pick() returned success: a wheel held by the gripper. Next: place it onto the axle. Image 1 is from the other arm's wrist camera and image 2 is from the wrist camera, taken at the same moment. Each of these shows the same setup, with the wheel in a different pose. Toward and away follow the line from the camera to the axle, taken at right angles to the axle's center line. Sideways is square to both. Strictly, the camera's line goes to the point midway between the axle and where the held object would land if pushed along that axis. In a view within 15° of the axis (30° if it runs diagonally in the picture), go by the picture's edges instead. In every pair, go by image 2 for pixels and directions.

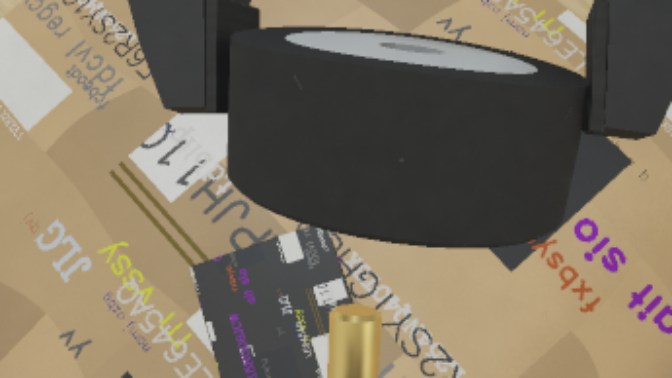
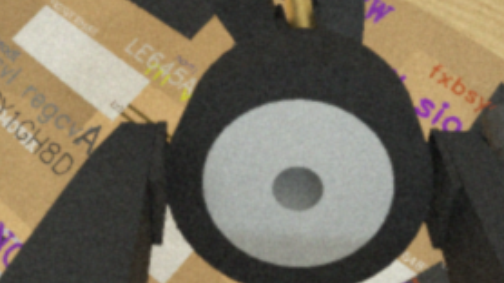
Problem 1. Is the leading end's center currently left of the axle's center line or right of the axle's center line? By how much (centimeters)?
0.46 cm left
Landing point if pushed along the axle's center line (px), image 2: (293, 91)
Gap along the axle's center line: 1.70 cm

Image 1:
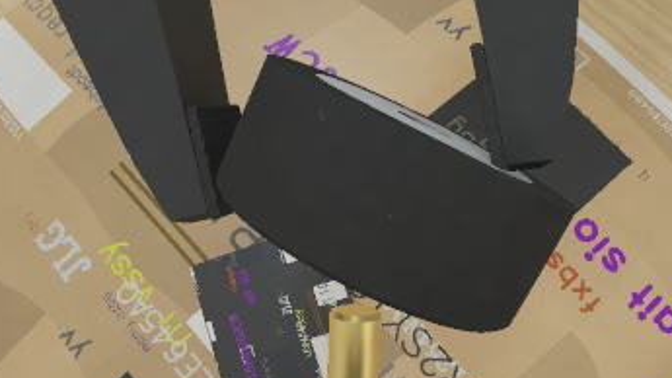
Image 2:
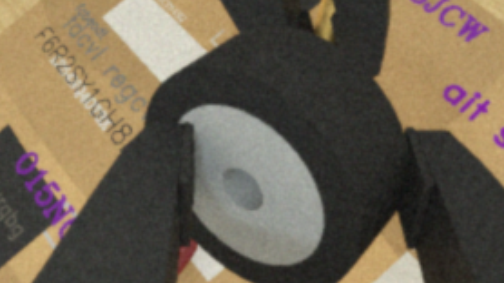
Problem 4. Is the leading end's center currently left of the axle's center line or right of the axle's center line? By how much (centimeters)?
0.06 cm left
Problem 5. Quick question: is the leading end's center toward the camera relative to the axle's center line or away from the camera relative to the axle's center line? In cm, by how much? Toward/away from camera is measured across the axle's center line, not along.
0.13 cm away
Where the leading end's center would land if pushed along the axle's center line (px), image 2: (307, 110)
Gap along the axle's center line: 0.88 cm

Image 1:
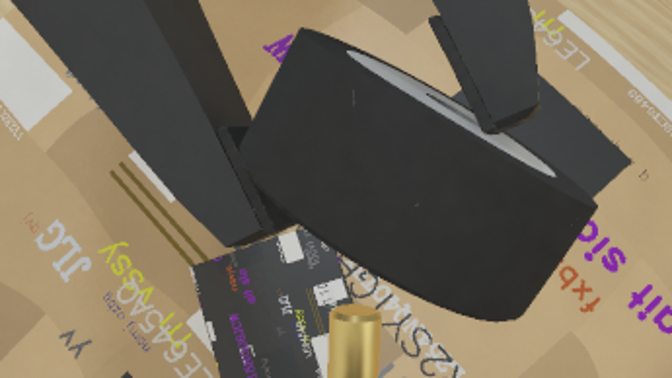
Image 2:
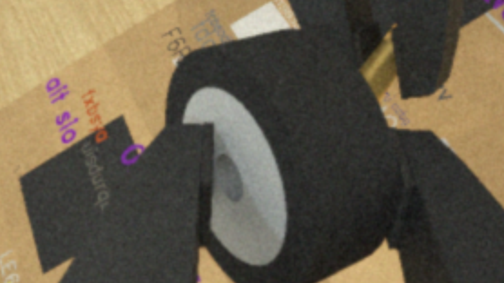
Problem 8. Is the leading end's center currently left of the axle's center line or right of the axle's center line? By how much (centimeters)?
0.17 cm left
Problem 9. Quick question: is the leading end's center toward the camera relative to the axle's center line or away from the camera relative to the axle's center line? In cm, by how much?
0.34 cm away
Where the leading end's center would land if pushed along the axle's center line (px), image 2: (335, 117)
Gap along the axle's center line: 1.15 cm
